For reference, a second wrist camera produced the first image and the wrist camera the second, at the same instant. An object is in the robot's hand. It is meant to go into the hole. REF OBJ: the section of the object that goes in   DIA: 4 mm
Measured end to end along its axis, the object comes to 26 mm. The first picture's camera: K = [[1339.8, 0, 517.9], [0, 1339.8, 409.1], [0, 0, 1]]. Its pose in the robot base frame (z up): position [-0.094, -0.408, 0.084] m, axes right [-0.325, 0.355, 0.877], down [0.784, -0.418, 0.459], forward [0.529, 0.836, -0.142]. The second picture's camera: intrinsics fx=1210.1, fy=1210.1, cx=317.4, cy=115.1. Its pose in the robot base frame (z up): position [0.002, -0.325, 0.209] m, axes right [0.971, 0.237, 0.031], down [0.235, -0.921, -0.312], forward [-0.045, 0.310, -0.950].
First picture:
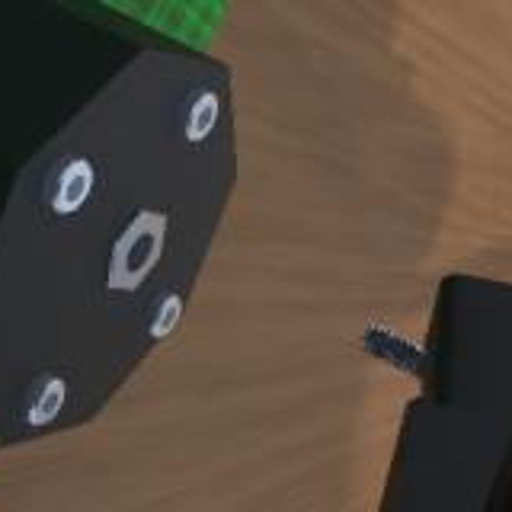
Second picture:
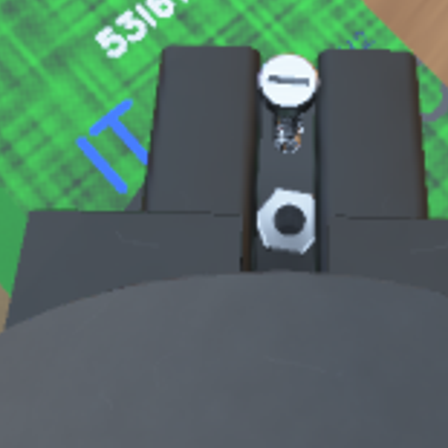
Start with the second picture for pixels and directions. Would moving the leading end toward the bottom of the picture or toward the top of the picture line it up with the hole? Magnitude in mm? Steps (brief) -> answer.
Leading end at (287, 140), hole at (289, 220)
Gap along the axis ≈ 29.7 mm
Pushed straight in, it lands at (285, 192)
Its miss has a component of 27.9 px toward the top of the picture
Scale that way ≈ 5.79 px/mm
Offset = 27.9 / 5.79 = 4.8 mm
=> 4.8 mm down
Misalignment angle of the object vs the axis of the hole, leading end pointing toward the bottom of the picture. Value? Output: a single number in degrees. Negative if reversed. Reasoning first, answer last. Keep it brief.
Leading end at (287, 140)
20 mm back along its center line: (288, 95)
If it were straight, that would be at (288, 95)
The difference has a component of 0.0 px toward the top of the picture
At about 7.28 px/mm, that's 0.0 / 7.28 = 0.0 mm
Its back end leans asin(0.0 / 20) = 0° that way
=> 0
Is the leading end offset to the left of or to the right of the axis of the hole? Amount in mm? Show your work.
Leading end at (287, 140), hole at (289, 220)
Gap along the axis ≈ 29.7 mm
Pushed straight in, it lands at (285, 192)
Its miss has a component of 3.8 px left
Scale that way ≈ 5.95 px/mm
Offset = 3.8 / 5.95 = 0.6 mm
=> 0.6 mm left
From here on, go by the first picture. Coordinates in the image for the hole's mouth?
(139, 252)
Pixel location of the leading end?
(368, 336)
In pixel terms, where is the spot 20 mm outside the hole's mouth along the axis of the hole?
(278, 326)
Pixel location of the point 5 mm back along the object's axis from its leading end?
(403, 355)
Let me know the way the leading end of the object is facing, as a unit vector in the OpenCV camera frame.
[-0.88, -0.46, 0.14]
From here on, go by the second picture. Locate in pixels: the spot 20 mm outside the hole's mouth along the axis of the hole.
(290, 189)
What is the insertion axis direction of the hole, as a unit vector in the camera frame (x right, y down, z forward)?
[-0.03, 0.31, 0.95]
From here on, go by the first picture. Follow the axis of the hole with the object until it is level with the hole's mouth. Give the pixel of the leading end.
(163, 229)
